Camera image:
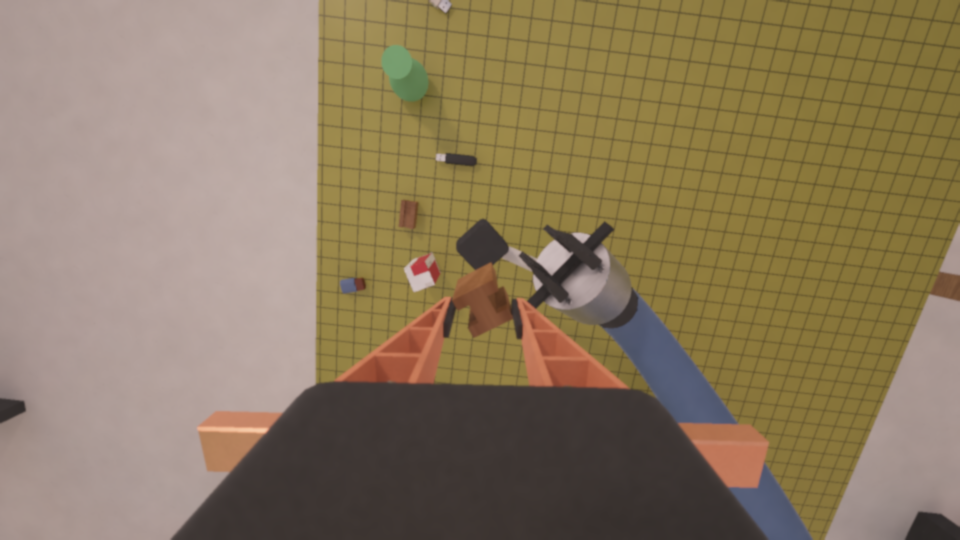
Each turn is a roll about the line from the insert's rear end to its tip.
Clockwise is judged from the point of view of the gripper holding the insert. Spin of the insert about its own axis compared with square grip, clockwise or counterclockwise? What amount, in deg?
counterclockwise, 28.4 degrees
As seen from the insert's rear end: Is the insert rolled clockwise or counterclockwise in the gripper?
counterclockwise
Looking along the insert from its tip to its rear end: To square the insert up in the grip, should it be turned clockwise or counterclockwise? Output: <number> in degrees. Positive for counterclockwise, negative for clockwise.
28.4
